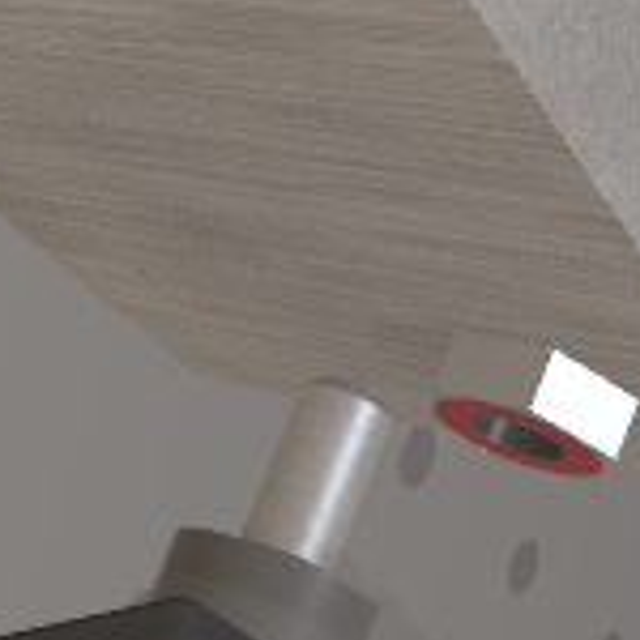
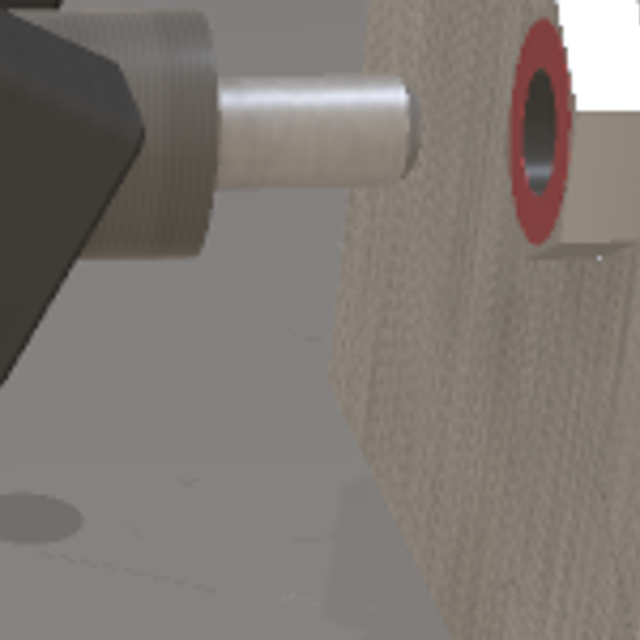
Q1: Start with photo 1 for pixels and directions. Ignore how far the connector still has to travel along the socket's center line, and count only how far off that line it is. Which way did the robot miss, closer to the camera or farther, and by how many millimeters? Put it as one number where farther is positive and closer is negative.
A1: -8 mm
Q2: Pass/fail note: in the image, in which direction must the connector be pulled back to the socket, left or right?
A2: Right
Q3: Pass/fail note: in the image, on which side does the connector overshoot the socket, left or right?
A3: Left
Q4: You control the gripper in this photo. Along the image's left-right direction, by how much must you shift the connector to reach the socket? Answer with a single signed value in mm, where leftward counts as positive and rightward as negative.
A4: -10 mm
